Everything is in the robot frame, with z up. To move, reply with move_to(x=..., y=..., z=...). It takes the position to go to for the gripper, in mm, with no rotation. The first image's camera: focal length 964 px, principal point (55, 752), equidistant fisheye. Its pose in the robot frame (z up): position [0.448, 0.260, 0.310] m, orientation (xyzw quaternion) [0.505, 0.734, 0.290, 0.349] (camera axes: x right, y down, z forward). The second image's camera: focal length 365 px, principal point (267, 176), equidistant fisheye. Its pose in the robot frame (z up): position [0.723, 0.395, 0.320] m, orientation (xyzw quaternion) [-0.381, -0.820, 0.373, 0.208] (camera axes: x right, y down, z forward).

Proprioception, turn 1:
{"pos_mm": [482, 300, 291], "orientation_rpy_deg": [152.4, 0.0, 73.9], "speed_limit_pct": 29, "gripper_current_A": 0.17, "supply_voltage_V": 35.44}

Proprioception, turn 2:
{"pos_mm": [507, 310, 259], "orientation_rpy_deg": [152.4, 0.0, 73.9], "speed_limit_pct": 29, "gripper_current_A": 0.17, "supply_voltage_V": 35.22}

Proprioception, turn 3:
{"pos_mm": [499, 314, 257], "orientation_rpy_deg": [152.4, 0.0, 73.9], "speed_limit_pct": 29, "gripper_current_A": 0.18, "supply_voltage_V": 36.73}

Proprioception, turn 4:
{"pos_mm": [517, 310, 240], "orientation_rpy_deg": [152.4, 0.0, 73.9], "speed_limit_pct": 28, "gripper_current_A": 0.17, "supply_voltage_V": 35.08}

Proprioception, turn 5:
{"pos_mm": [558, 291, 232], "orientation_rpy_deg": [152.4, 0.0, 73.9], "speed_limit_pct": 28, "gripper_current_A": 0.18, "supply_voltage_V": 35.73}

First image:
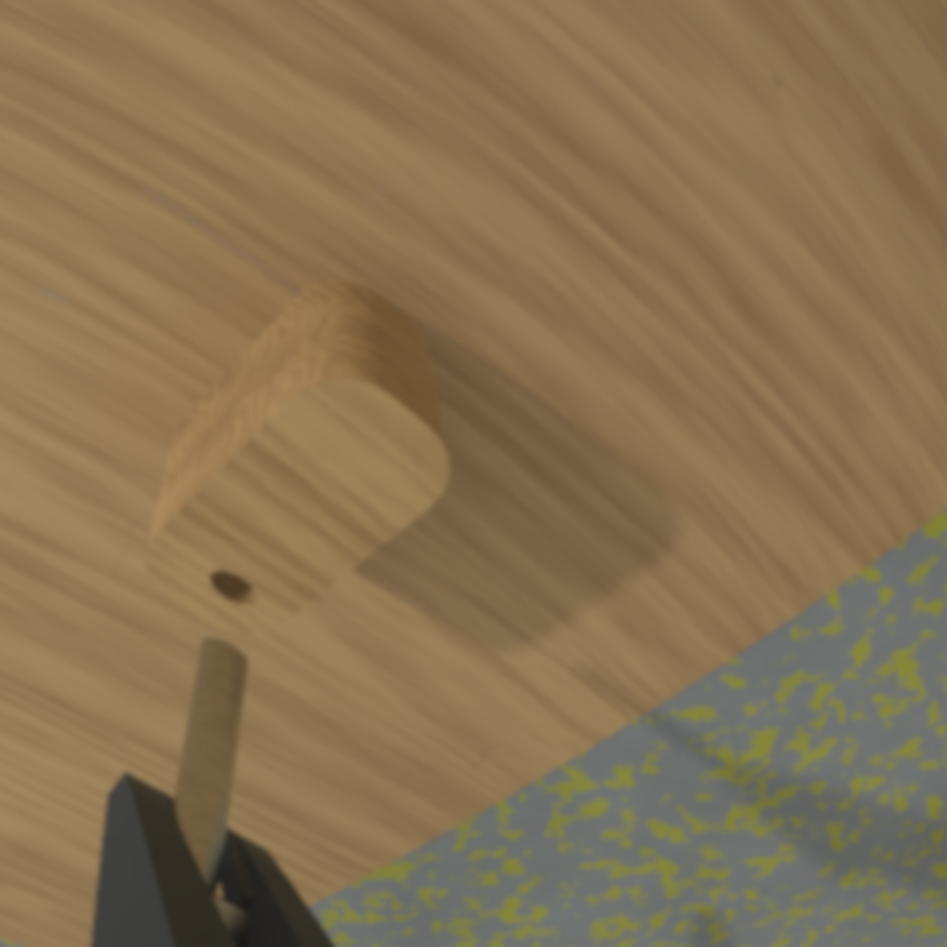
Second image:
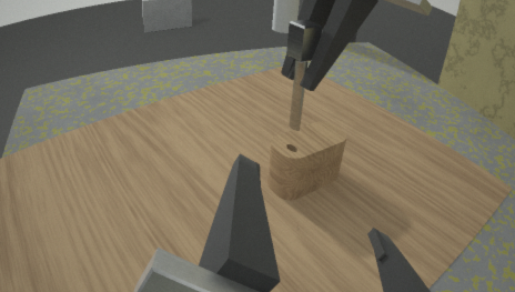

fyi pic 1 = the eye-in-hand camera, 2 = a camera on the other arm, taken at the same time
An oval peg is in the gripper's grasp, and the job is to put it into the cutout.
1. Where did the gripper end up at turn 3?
[499, 314, 257]

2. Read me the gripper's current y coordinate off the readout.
291

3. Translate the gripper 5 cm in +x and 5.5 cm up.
move_to(x=608, y=291, z=287)
